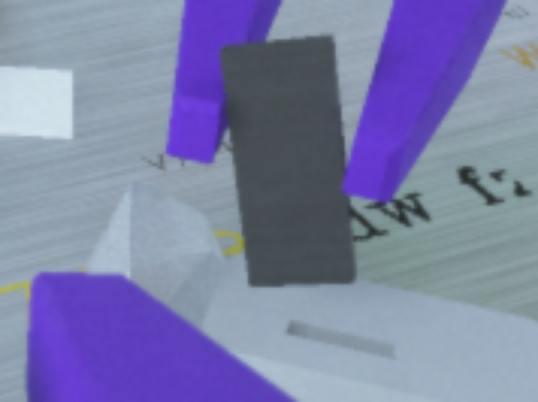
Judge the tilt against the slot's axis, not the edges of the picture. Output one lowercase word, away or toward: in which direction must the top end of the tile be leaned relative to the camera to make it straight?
toward
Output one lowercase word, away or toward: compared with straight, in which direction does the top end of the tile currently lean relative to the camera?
away
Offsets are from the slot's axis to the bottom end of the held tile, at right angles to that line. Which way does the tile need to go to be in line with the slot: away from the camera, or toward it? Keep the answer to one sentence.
It needs to go away from the camera.
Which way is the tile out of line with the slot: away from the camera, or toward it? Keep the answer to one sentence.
It is out of line toward the camera.
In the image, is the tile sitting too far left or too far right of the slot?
Left
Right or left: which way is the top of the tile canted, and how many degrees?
Left, 18 degrees
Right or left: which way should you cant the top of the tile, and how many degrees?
Right, 18 degrees
